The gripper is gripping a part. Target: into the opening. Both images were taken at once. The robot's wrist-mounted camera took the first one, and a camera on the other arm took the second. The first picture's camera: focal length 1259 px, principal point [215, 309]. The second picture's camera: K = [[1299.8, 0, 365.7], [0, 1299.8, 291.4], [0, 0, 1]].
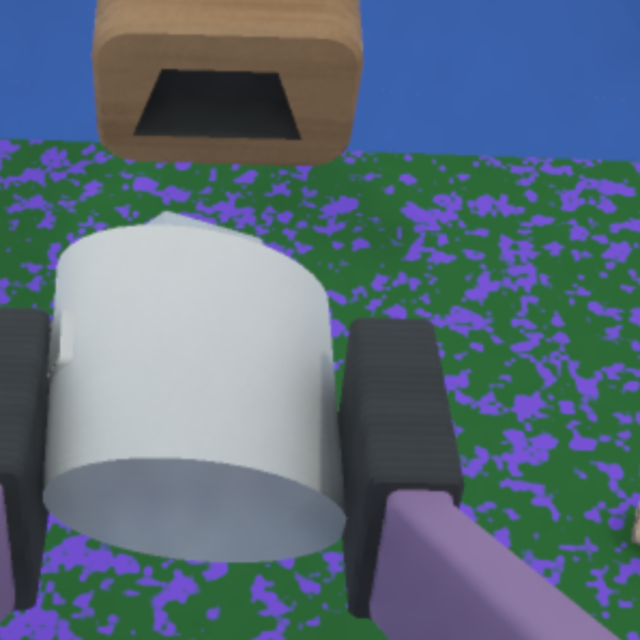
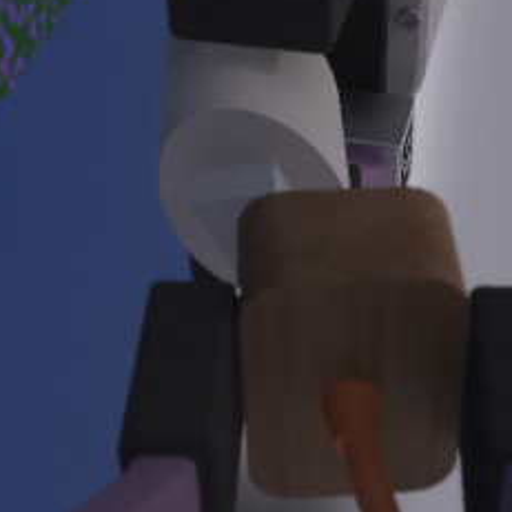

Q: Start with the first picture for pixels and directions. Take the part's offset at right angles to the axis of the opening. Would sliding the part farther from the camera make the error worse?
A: Yes

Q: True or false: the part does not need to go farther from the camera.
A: True

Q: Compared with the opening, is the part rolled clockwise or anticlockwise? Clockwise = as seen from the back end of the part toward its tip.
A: clockwise

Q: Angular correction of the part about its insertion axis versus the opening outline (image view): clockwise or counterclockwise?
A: counterclockwise
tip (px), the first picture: [195, 248]
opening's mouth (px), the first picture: [218, 105]
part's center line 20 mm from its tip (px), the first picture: [197, 394]
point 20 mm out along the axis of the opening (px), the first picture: [215, 238]
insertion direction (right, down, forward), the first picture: [0.02, -0.82, 0.57]
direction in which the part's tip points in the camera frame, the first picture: [-0.02, -0.82, 0.57]
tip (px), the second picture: [260, 242]
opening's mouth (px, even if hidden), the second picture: [339, 302]
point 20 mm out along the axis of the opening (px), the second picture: [327, 199]
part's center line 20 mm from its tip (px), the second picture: [256, 146]
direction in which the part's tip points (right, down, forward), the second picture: [0.08, 0.67, -0.74]
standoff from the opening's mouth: 15 mm
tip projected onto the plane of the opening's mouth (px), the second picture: [264, 321]
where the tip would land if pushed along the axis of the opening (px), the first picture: [198, 153]
